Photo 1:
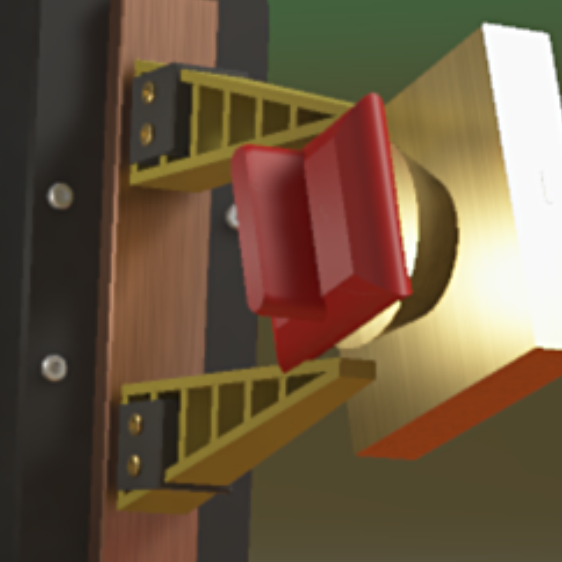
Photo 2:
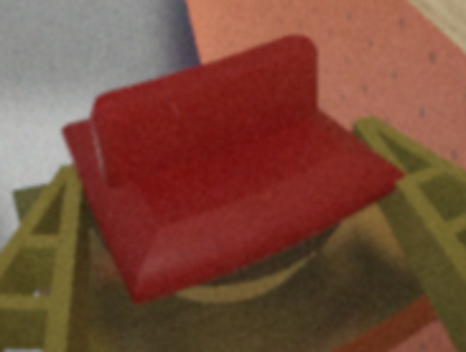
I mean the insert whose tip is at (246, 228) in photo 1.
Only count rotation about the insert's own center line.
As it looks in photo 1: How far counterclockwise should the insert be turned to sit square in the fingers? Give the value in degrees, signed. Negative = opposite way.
-17
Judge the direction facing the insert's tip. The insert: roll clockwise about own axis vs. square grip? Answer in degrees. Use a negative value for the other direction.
-17
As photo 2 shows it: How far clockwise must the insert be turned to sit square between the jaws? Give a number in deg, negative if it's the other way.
17
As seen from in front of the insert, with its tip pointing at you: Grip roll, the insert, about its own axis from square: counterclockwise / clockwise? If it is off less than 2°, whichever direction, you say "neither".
Counterclockwise
